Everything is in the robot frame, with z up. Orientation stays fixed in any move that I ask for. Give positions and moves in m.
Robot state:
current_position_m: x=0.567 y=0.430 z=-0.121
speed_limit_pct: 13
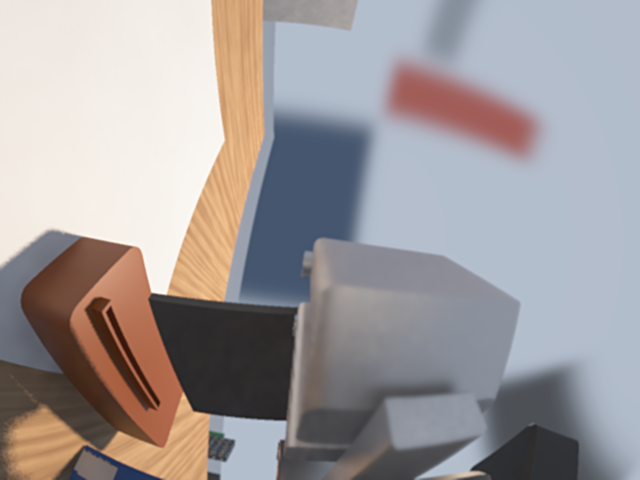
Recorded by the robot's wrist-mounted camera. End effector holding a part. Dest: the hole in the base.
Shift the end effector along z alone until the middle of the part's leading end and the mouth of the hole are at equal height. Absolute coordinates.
x=0.567 y=0.430 z=-0.141
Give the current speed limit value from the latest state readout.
13%
